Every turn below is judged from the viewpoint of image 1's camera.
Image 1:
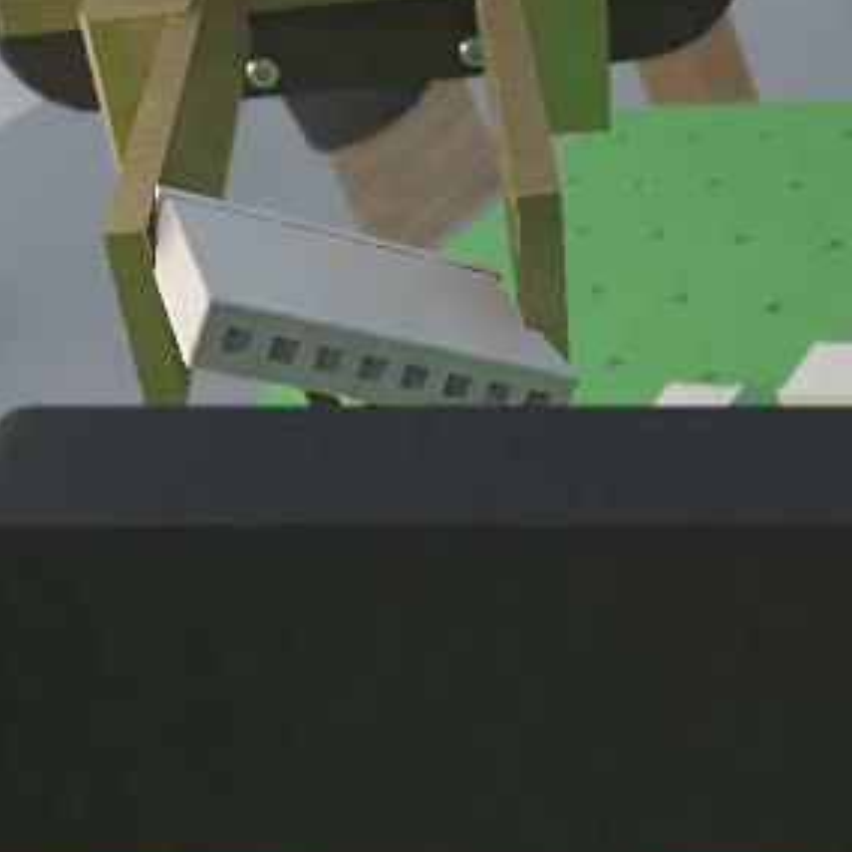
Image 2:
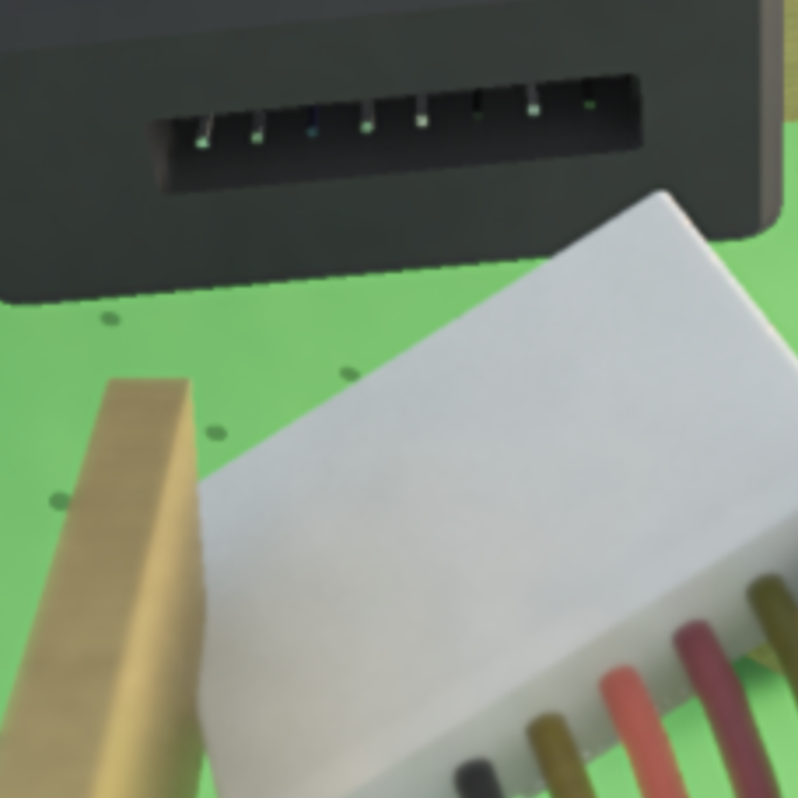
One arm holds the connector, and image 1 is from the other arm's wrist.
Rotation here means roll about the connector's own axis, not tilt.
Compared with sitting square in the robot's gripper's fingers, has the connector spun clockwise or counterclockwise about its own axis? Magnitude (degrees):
clockwise, 27°
